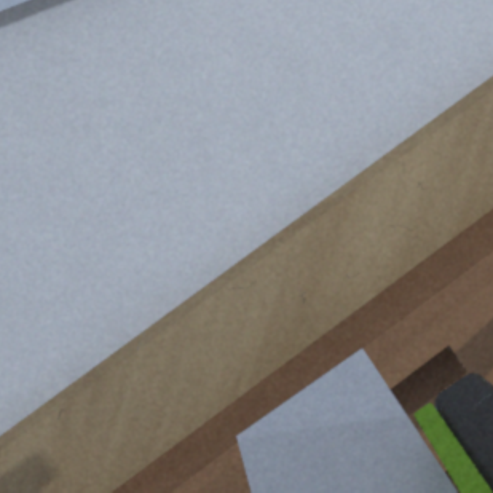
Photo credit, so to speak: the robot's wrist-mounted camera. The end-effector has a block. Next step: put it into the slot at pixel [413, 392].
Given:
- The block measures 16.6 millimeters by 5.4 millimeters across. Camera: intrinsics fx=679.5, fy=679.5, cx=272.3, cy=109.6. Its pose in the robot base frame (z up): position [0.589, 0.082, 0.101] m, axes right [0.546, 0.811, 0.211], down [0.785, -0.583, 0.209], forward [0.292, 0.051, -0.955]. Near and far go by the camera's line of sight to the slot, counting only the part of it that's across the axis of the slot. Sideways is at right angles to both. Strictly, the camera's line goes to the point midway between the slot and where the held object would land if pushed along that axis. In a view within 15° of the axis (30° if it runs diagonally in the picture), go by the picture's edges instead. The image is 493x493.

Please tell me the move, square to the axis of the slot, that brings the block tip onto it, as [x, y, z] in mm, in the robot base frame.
[26.3, 9.5, 0.0]

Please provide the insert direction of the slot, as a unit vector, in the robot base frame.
[0.00, 0.00, -1.00]

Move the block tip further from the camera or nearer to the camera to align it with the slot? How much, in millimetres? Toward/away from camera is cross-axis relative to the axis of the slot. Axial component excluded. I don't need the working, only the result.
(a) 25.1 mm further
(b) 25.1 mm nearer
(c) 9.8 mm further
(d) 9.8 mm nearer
a

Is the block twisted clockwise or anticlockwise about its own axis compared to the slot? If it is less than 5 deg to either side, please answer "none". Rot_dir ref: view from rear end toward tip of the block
none

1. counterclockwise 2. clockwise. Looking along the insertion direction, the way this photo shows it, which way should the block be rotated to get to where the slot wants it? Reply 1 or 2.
1

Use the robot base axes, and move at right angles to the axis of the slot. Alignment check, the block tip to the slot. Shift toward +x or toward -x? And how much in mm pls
+x, 26.3 mm

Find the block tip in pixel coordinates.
(311, 406)

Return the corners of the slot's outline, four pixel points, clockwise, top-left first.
(358, 413), (449, 344), (467, 371), (378, 439)

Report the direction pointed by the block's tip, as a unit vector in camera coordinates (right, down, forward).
[-0.23, -0.20, 0.95]

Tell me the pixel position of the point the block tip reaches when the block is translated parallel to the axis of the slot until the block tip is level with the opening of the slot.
(270, 309)

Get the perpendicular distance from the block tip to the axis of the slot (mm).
28.0 mm
